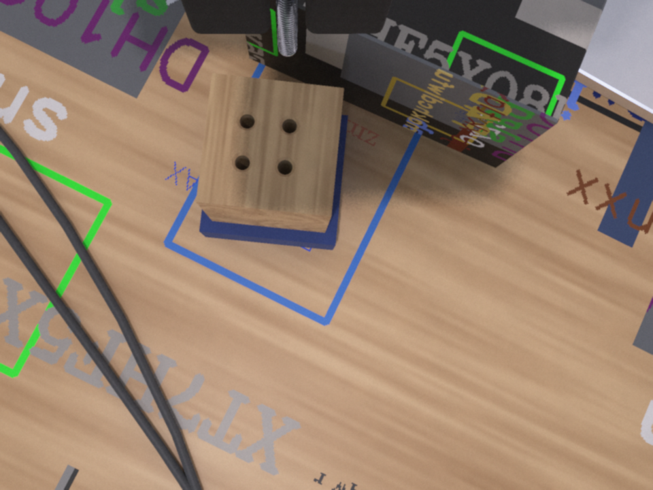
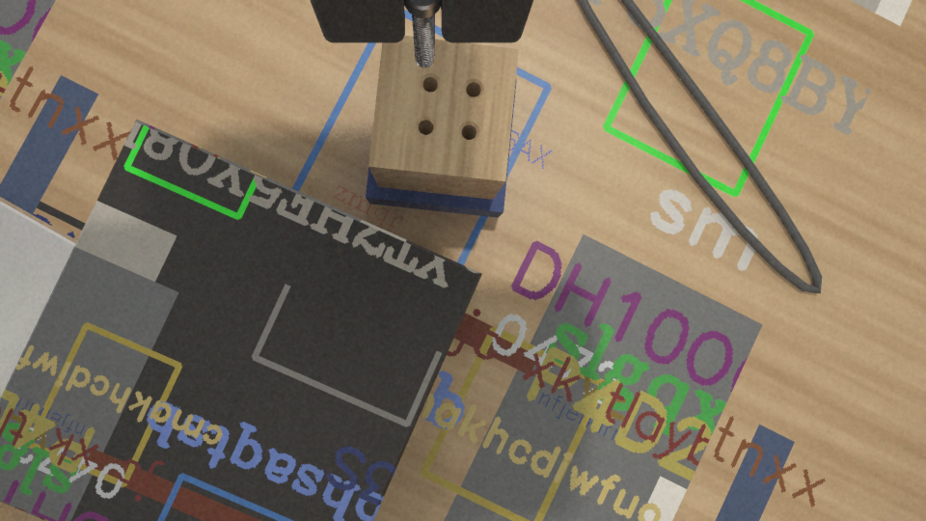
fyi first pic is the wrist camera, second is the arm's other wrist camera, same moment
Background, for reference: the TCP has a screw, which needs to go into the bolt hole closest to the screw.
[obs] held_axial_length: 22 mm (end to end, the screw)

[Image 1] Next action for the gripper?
It's lined up and straight, so guide it straight in.

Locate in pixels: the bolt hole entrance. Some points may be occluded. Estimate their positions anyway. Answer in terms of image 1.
(289, 125)

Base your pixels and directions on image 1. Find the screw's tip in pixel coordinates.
(287, 48)

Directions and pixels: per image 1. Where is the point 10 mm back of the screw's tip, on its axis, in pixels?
(287, 17)

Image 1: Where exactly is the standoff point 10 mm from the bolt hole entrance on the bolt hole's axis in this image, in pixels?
(289, 110)

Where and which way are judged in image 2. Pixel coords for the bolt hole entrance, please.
(425, 126)

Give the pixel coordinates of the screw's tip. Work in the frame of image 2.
(424, 58)

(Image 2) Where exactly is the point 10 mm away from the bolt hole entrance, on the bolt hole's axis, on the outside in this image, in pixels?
(425, 113)

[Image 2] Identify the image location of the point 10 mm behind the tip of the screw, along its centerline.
(424, 32)

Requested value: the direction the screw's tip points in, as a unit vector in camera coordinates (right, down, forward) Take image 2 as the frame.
[-0.05, 0.05, 1.00]

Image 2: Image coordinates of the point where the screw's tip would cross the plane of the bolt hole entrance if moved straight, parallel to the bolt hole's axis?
(426, 126)

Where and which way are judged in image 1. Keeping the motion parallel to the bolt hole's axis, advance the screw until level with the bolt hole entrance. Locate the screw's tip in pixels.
(289, 125)

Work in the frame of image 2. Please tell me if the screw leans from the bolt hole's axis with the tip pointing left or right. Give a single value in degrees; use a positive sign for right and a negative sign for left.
0
